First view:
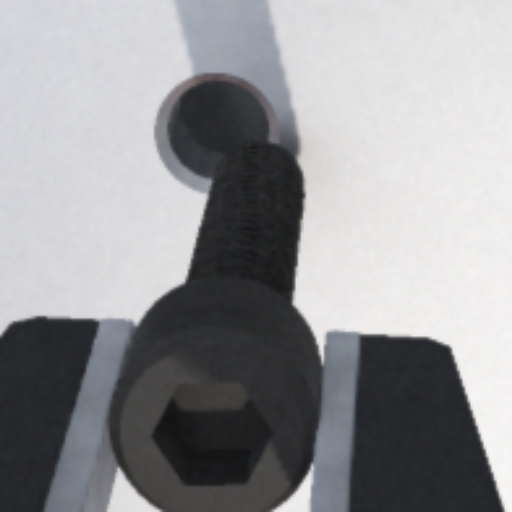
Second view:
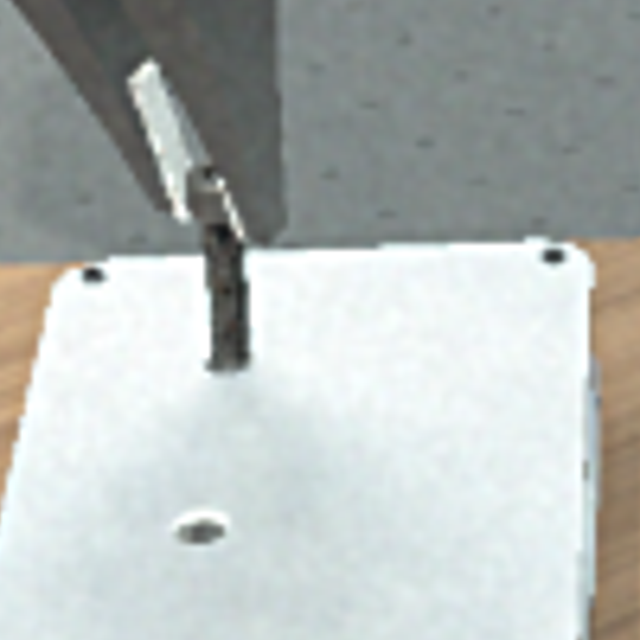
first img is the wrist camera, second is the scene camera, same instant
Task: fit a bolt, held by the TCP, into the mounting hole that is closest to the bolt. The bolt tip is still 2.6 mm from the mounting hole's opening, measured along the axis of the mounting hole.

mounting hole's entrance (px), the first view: [216, 134]
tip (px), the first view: [259, 183]
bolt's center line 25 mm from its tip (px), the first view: [221, 384]
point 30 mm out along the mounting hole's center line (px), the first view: [123, 360]
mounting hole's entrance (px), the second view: [228, 359]
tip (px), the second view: [232, 356]
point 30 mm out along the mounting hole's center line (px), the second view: [206, 169]
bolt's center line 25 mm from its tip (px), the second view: [220, 198]
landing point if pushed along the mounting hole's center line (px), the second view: [234, 372]
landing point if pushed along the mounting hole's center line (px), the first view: [264, 168]
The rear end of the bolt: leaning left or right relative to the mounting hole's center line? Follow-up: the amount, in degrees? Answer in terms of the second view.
right, 2 degrees
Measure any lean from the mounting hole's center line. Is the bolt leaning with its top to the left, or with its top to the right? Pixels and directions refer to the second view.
Top to the right
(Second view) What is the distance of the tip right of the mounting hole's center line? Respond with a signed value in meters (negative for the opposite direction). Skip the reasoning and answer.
0.0007
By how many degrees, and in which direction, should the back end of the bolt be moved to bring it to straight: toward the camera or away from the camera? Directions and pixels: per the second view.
2°, away from the camera
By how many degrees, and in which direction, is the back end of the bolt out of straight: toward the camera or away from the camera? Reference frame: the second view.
2°, toward the camera
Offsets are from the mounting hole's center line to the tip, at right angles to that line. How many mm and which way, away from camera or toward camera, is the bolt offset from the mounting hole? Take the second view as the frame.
3.8 mm toward the camera.
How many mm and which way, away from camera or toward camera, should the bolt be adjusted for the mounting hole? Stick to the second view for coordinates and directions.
3.8 mm away from the camera.
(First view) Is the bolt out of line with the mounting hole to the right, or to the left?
right
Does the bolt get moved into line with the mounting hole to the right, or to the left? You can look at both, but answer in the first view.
left
